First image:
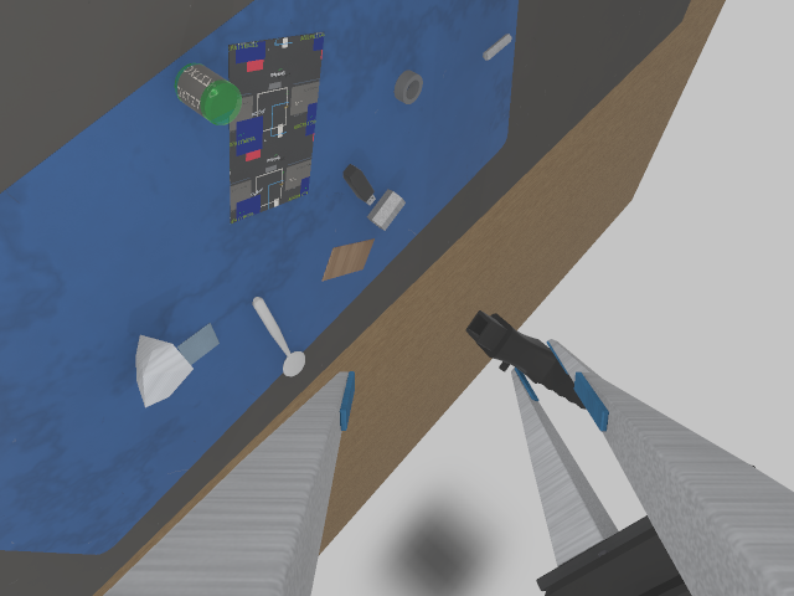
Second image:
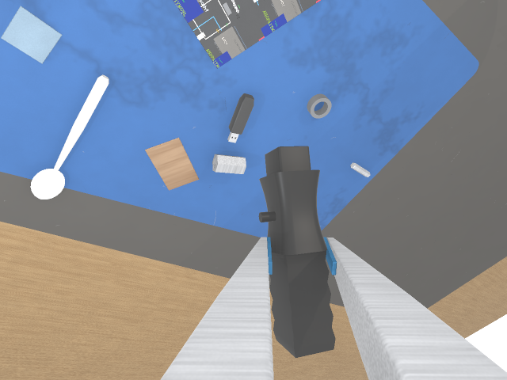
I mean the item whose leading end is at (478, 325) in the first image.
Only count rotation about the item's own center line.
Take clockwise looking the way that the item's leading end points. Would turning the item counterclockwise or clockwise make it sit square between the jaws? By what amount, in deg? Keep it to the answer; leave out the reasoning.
Counterclockwise, 18.3°

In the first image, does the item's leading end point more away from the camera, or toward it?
Toward

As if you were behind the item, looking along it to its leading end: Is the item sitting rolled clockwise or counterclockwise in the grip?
Clockwise

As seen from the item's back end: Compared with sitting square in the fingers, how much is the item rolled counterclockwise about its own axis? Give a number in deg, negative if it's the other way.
-18.3
